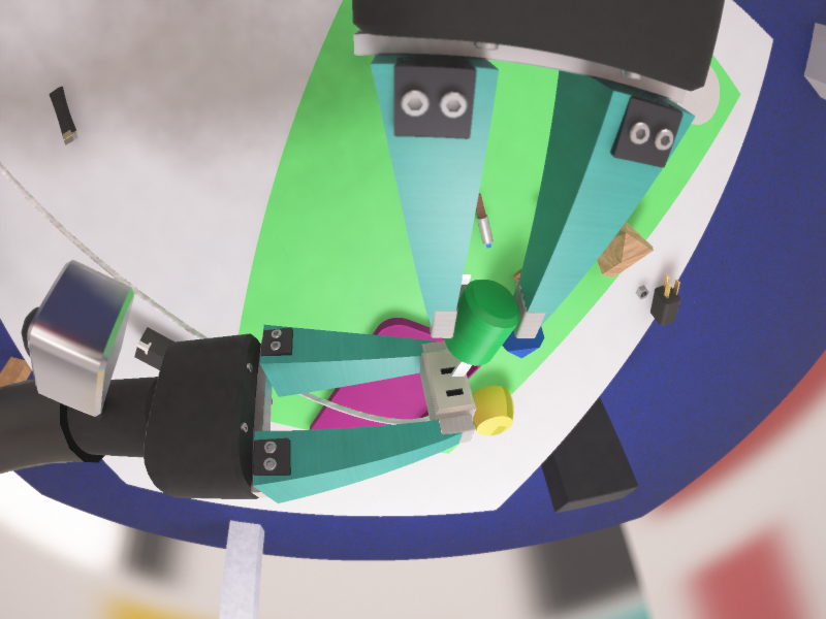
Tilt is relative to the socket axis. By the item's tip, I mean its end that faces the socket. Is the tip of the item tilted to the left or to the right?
The tip is tilted to the left.

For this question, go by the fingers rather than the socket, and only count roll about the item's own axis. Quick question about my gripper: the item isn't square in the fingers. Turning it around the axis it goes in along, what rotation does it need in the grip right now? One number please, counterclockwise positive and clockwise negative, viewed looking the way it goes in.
-10°

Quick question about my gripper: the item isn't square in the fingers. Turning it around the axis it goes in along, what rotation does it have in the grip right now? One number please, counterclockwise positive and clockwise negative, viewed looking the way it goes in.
10°

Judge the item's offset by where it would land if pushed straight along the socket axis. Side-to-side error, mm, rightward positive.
-1 mm

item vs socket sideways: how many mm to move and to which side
1 mm, right

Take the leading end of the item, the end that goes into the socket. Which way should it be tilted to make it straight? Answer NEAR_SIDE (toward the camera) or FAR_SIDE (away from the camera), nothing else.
FAR_SIDE

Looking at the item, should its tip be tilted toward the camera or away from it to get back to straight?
away

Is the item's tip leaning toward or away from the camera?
It's leaning toward the camera.

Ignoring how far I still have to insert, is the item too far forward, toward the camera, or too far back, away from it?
It's too far back.

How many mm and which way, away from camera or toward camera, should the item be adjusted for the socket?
3 mm toward the camera.

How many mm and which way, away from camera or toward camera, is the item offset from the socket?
3 mm away from the camera.
